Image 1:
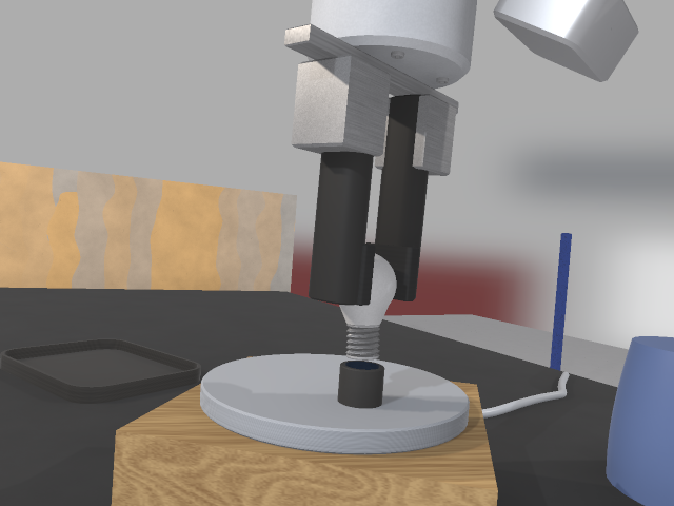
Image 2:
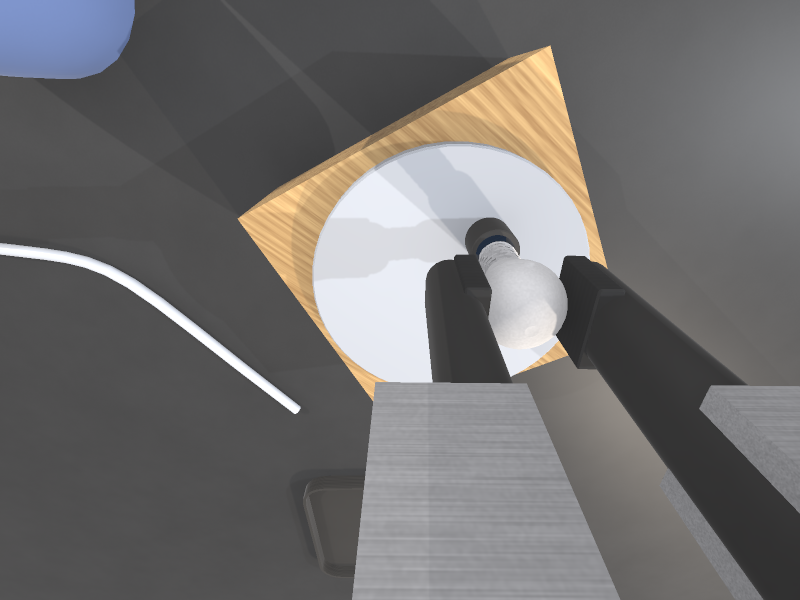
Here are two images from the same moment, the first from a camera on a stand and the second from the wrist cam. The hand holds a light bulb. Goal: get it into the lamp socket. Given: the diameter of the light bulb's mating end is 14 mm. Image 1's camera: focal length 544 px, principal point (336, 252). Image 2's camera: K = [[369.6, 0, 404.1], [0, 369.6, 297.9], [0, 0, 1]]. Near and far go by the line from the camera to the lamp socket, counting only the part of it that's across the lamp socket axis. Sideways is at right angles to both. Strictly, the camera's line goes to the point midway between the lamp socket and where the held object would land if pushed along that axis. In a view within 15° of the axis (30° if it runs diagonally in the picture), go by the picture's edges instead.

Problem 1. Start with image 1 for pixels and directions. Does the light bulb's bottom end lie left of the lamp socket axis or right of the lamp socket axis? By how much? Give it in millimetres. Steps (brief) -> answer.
Leading end at (362, 357), lamp socket at (362, 365)
Gap along the axis ≈ 3.2 mm
Pushed straight in, it lands at (362, 365)
Its miss has a component of 0.4 px left
Scale that way ≈ 2.43 px/mm
Offset = 0.4 / 2.43 = 0.2 mm
=> 0.2 mm left
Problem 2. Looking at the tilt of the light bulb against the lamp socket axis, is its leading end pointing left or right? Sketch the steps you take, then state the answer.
Leading end at (362, 357)
10 mm back along its center line: (363, 333)
If it were straight, that would be at (364, 333)
The difference has a component of 1.3 px left
At about 2.43 px/mm, that's 1.3 / 2.43 = 0.5 mm
Its tail end leans asin(0.5 / 10) = 3° that way, so its leading end points right
=> right
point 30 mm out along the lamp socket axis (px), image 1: (367, 292)
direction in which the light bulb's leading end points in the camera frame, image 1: [-0.02, 1.00, -0.01]
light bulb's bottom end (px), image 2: (497, 257)
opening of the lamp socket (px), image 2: (495, 253)
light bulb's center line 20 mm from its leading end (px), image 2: (510, 286)
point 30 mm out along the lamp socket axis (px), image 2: (516, 292)
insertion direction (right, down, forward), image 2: [0.00, -0.49, 0.87]
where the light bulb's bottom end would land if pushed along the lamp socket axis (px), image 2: (495, 254)
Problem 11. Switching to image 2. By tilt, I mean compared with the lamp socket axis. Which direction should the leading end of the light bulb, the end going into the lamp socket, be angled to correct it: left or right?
left
